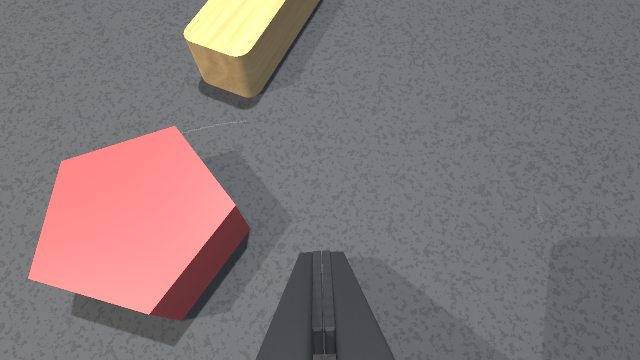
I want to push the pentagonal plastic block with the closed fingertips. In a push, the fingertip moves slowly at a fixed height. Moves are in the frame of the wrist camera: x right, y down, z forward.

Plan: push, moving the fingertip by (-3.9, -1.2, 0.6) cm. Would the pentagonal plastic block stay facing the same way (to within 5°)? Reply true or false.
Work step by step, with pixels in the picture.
The push goes from (321, 260) to (184, 213).
In the picture, it goes mostly left.
The center of mass is at (148, 223). Projected to the push's height, it's at (142, 219).
The push's line passes above the center of mass.
Pushing left, above the center of mass, turns it counterclockwise.
Answer: false
